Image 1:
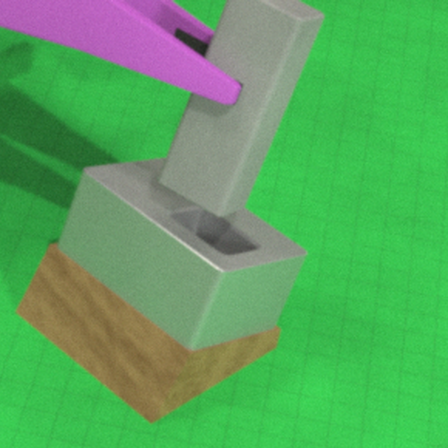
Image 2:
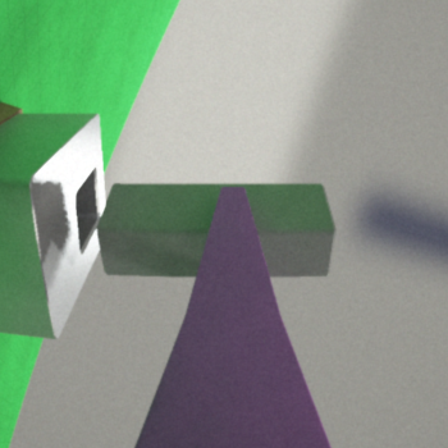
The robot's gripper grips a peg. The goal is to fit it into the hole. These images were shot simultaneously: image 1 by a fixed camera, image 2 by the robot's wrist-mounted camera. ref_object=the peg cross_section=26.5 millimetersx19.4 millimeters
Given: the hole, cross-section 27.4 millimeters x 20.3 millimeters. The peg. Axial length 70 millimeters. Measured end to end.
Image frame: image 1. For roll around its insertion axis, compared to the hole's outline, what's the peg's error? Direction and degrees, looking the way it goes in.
Counterclockwise 11.0°

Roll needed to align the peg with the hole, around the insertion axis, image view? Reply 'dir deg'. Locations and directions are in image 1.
cw 11.0

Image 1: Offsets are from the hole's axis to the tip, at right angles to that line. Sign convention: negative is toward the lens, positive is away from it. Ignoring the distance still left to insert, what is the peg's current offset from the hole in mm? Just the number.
2

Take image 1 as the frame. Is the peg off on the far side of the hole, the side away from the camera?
Yes

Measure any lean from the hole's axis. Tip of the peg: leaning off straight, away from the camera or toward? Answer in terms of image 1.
Toward

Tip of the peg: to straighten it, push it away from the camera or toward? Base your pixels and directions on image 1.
Away

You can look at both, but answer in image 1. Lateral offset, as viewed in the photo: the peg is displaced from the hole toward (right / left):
Left

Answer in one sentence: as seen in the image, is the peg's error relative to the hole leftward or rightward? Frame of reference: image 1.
Its error is leftward.
